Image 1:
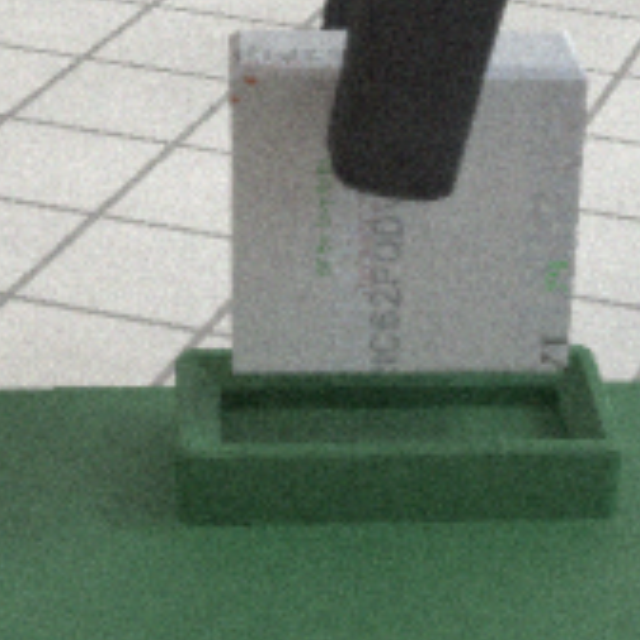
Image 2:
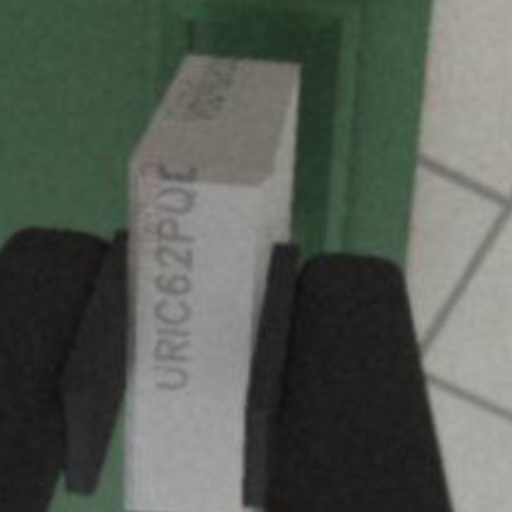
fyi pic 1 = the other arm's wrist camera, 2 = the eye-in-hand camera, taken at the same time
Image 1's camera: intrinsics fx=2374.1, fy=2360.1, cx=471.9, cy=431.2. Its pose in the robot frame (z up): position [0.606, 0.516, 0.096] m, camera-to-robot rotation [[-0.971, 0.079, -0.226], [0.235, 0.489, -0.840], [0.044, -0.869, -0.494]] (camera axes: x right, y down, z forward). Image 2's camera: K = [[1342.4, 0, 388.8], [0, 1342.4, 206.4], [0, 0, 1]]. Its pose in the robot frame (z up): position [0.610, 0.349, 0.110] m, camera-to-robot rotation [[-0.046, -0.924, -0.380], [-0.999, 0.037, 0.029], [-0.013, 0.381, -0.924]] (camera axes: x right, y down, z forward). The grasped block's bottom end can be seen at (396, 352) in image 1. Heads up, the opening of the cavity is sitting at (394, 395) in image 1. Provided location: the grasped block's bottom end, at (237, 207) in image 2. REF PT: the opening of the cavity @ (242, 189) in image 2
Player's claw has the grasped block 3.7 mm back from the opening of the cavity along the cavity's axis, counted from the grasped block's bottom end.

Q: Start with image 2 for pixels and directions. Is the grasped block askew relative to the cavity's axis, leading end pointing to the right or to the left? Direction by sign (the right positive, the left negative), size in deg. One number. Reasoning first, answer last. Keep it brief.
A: Leading end at (237, 207)
20 mm back along its center line: (201, 326)
If it were straight, that would be at (200, 326)
The difference has a component of 0.8 px to the right
At about 15.63 px/mm, that's 0.8 / 15.63 = 0.1 mm
Its back end leans asin(0.1 / 20) = 0° that way
Answer: 0
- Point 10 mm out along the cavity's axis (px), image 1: (398, 275)
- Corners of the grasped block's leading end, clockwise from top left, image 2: (197, 62), (290, 70), (273, 341), (188, 334)
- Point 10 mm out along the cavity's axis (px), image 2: (227, 239)
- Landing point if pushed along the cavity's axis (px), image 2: (242, 190)
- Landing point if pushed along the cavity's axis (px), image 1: (395, 395)
